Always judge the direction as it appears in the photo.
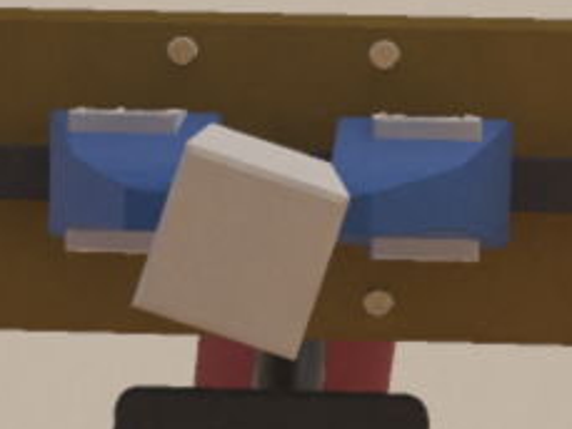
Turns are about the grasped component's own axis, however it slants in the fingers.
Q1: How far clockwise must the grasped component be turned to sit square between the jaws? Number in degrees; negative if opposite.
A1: -18
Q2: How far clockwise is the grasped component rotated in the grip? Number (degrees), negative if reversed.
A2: 18
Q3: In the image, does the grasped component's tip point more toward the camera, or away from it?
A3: Toward
